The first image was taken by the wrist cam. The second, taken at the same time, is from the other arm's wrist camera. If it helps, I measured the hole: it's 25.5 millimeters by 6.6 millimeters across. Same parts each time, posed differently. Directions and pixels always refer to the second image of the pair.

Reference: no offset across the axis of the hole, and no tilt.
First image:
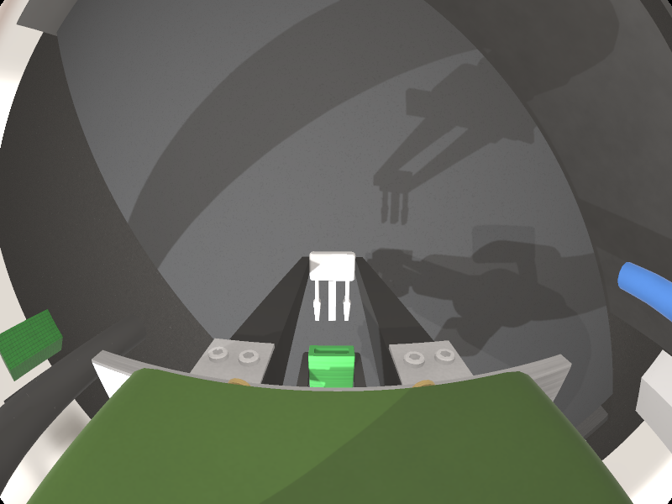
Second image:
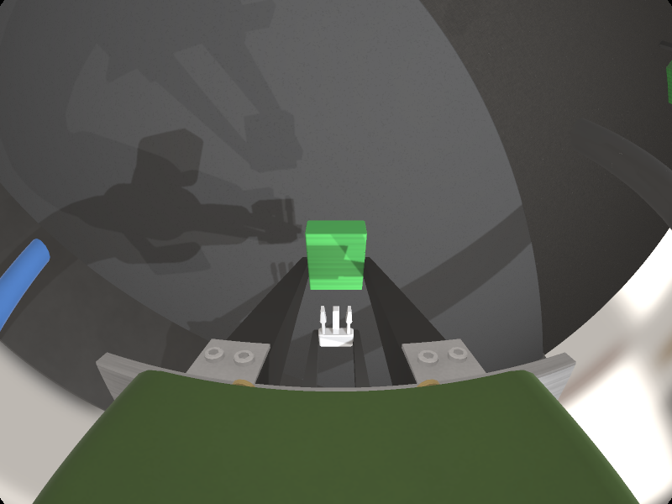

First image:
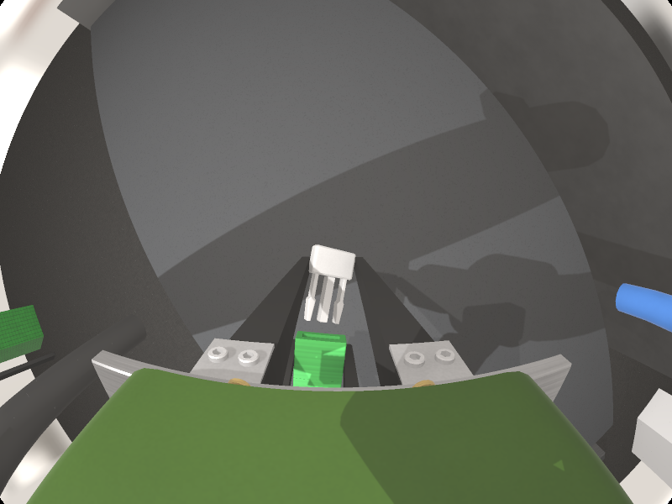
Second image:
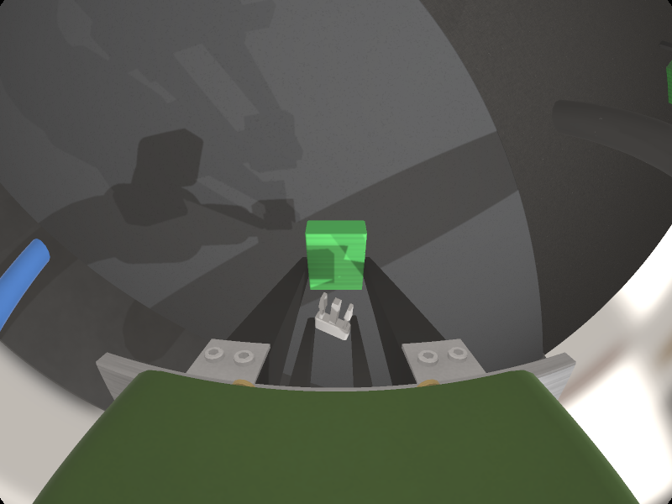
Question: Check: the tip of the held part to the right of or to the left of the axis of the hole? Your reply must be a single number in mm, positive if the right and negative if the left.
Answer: 1

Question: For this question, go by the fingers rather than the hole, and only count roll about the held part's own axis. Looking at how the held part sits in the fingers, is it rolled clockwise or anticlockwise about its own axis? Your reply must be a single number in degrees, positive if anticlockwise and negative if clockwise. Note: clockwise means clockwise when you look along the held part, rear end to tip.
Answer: 25

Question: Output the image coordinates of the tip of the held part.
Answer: x=336, y=301

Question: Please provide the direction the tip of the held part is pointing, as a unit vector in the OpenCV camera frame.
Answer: [0.09, -0.67, -0.74]
